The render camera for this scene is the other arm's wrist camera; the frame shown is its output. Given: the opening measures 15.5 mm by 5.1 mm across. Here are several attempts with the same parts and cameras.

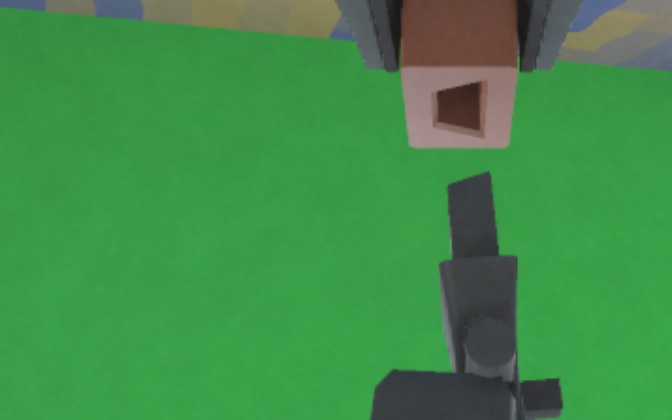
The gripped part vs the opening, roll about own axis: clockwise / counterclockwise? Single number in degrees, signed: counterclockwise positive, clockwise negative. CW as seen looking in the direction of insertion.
0.5
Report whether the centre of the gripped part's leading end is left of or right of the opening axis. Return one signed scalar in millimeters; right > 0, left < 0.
1.1
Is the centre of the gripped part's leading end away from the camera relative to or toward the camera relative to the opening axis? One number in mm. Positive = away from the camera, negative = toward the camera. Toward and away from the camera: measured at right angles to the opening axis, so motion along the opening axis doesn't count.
-6.3
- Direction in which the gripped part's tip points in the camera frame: [-0.08, -0.86, 0.50]
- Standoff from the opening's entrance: 12.9 mm

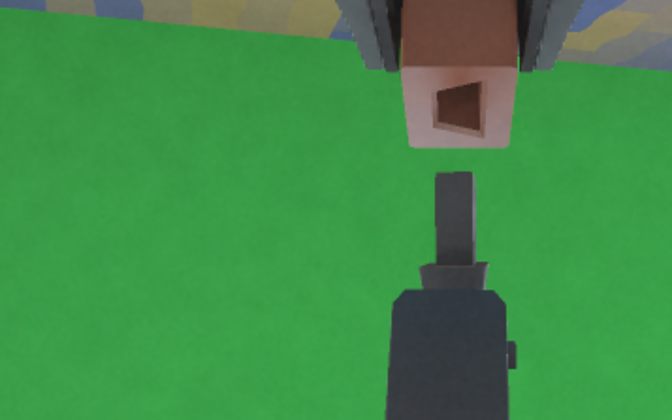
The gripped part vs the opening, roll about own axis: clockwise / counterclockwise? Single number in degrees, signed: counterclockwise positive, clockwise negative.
2.6
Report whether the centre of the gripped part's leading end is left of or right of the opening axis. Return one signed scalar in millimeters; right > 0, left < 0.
-0.3
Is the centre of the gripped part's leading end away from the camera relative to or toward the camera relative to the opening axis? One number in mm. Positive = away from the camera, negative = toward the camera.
7.0
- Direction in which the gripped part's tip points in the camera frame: [-0.01, -0.99, 0.15]
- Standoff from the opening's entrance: 5.4 mm

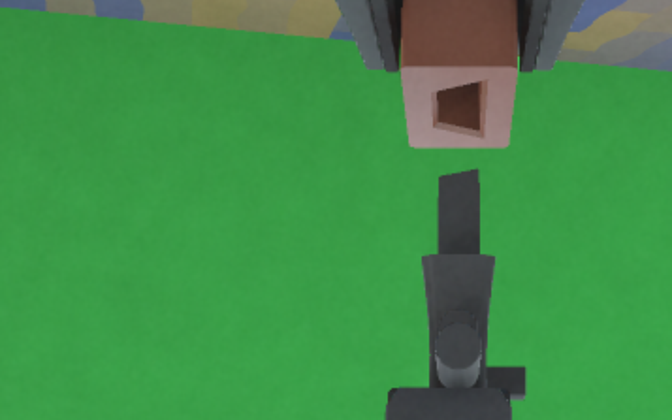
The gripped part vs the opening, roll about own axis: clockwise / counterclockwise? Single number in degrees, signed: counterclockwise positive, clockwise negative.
0.0
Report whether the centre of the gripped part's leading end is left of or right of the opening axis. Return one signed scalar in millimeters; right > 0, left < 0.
0.0
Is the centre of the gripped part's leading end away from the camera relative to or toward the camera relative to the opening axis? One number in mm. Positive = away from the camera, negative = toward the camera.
-0.2
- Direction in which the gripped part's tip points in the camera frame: [0.00, -0.91, 0.42]
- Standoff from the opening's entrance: 9.7 mm

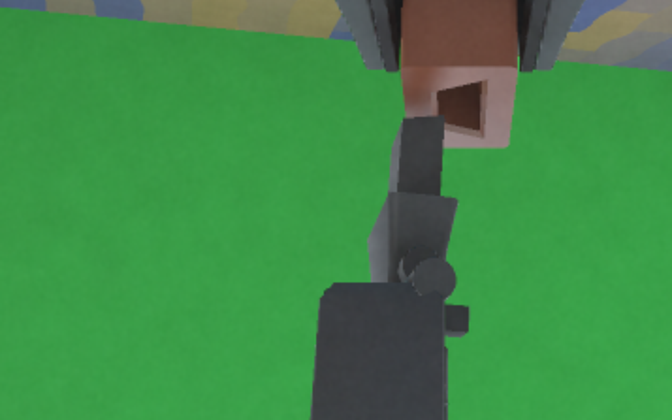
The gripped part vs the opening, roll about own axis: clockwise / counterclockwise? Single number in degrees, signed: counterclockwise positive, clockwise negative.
-10.8
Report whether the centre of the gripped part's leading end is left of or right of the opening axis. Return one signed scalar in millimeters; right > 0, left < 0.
-5.0
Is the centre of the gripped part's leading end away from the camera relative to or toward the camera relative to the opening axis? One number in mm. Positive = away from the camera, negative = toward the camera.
0.9
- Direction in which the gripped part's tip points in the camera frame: [0.05, -0.92, 0.39]
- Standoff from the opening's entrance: 2.5 mm

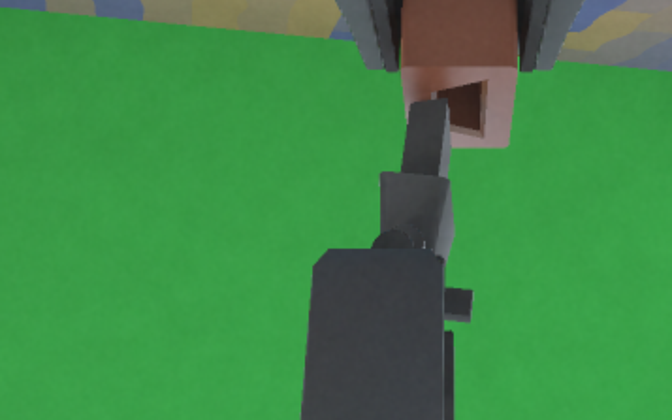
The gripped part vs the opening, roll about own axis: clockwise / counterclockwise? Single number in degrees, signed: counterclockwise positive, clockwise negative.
1.2
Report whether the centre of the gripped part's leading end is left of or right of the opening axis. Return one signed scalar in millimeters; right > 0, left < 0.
-3.2
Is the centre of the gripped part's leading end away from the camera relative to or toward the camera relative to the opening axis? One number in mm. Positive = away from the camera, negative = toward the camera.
0.3
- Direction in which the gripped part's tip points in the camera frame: [0.11, -0.91, 0.40]
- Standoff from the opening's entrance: 0.9 mm

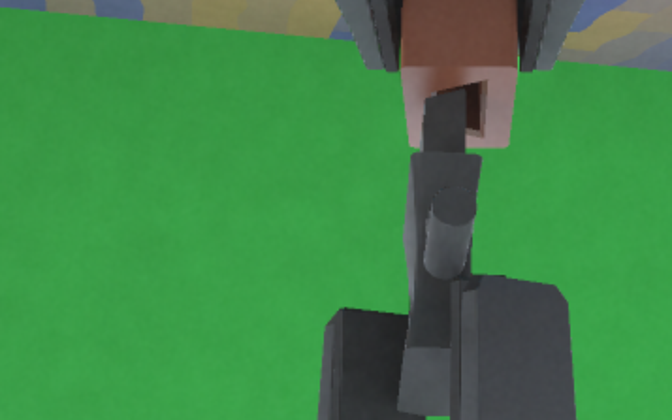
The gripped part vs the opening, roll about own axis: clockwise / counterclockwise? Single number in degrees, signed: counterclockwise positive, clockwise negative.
-4.7
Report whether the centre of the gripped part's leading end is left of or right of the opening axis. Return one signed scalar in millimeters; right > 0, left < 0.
-2.1
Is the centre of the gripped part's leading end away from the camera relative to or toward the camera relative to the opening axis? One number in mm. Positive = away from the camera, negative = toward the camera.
-0.1
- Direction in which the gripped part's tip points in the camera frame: [0.00, -0.84, 0.54]
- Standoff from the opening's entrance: 1.1 mm

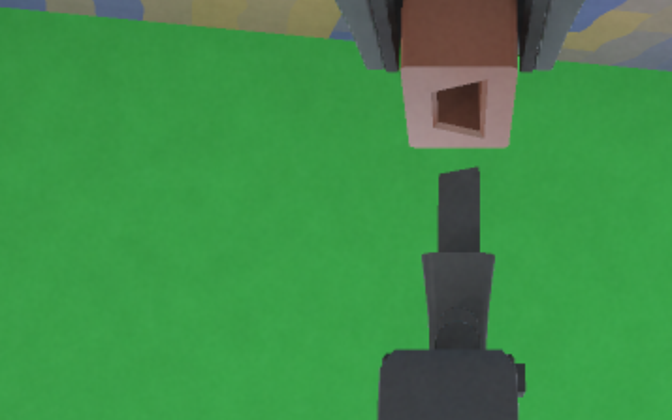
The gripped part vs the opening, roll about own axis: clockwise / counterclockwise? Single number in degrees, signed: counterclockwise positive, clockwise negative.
0.0
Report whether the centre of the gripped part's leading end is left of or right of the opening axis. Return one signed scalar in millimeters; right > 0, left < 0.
0.0
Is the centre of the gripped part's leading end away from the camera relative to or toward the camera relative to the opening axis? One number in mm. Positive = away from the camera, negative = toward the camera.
0.0
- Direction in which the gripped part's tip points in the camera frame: [0.00, -0.91, 0.42]
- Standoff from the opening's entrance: 9.3 mm
